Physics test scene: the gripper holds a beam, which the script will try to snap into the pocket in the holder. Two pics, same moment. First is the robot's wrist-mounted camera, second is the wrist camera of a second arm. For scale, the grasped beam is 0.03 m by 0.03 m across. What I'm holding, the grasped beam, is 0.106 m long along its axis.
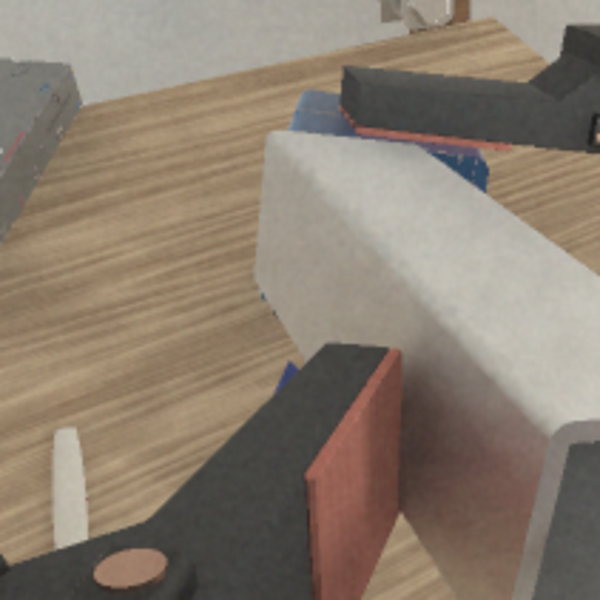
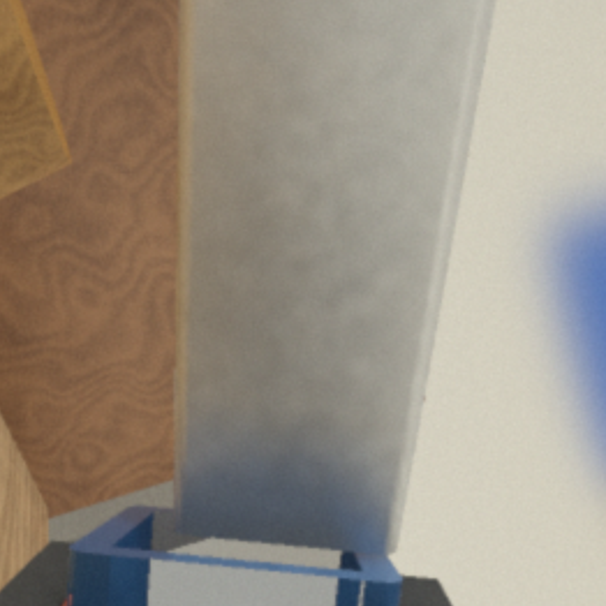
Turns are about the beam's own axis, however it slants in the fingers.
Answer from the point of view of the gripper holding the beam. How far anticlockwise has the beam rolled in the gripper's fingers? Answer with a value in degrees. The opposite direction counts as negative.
-11

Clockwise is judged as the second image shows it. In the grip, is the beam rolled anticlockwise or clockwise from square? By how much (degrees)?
11° clockwise

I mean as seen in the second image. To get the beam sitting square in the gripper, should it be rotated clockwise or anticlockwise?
Anticlockwise
